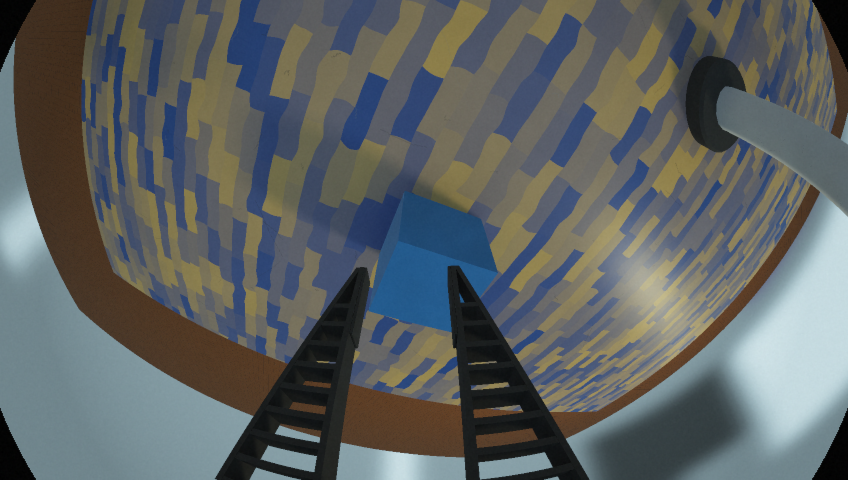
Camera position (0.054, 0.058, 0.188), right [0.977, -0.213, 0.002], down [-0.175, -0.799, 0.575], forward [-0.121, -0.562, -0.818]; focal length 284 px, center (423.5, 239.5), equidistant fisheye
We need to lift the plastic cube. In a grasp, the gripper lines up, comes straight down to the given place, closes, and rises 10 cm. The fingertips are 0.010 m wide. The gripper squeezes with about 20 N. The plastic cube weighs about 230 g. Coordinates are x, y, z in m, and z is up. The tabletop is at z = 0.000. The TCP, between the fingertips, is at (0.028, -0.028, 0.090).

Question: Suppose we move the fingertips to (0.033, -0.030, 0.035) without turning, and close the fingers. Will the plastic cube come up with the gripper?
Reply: No.

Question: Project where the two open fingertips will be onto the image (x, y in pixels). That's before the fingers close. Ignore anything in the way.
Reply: (390, 217) and (449, 215)

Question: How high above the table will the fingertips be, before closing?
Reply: 0.035 m

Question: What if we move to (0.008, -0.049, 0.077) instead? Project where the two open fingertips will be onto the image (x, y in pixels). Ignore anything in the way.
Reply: (352, 292) and (416, 291)

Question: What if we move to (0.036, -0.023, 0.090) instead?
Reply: (382, 265) and (463, 263)

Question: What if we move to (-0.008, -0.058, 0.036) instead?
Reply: (346, 262) and (397, 261)

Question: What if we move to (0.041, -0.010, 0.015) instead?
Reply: (396, 175) and (453, 173)
